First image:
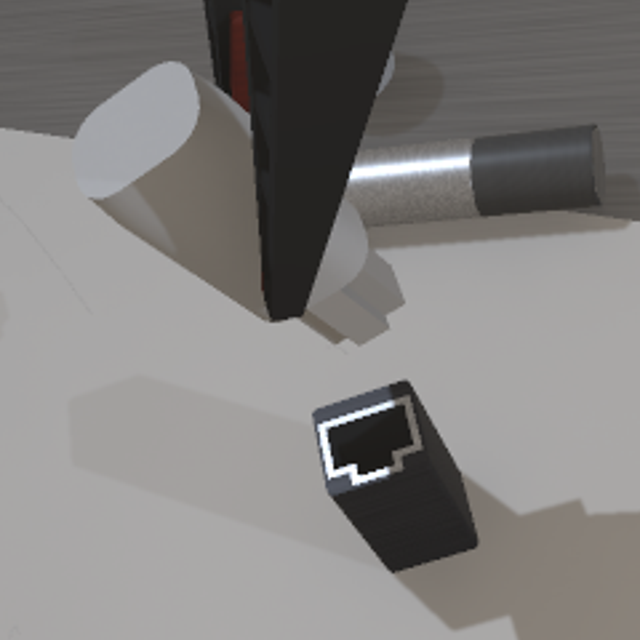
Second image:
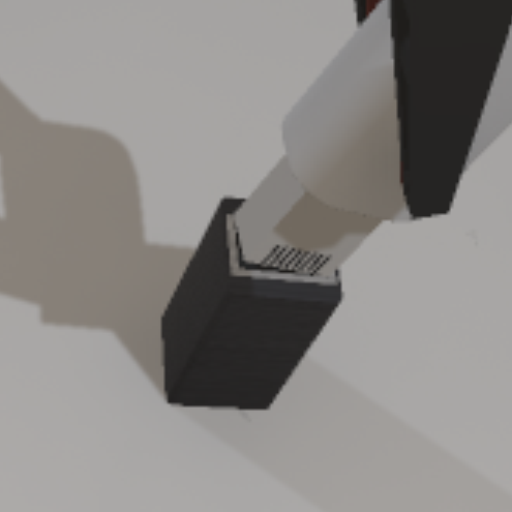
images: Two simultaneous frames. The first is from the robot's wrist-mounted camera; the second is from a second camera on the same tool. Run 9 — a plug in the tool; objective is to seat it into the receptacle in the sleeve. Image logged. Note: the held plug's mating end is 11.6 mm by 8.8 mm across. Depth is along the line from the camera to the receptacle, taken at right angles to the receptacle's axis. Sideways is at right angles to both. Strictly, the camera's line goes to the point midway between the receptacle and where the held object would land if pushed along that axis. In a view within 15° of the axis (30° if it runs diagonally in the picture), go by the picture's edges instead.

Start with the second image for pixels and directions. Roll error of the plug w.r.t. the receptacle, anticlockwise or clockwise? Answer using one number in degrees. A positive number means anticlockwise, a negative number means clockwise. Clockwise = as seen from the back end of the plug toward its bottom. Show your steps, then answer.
Across its bottom, its midline runs from [238, 238] to [322, 255]
Matched to the receptacle, that would run from [237, 235] to [323, 258]
So it's rolled about 4° anticlockwise
Answer: 4

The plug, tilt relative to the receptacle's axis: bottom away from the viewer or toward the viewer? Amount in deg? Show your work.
If it were straight, the plug would be seen about 39° from end-on
It's seen about 50° from end-on
Its back end leans 50 - 39 = 11° away from the viewer, so its bottom points toward the viewer
Answer: Toward, 11°

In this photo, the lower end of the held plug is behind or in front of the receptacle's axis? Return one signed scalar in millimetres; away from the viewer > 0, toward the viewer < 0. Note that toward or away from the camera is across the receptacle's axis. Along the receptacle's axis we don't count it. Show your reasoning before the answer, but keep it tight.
The second image: bottom at [281, 247], receptacle at [281, 249]
The first image: bottom at [364, 306], receptacle at [369, 436]
Let g be the gap along the axis, d the offset away from the second image's camera, and s the offset to the right in the second image
s ≈ -0.2 mm
In the second image it looks 0.2 mm out along the axis: 0.62 g + 0.78 d = 0.2
In the first image it looks 15.3 mm out along the axis: 0.54 g - 0.56 d + 0.63 s = 15.3
Solving: g = 15.8 mm, d = -12.3 mm
Answer: -12.3
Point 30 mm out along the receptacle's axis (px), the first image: [297, 329]
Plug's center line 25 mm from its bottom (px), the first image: [264, 229]
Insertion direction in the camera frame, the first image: [0.36, 0.50, 0.79]
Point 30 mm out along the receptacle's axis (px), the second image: [364, 108]
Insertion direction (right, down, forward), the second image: [-0.38, 0.53, 0.75]
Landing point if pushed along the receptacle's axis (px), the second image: [240, 316]
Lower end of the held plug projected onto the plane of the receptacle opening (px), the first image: [396, 363]

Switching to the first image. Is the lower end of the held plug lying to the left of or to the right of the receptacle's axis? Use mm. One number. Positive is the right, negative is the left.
9.0

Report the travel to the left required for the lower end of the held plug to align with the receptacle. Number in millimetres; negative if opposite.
9.0
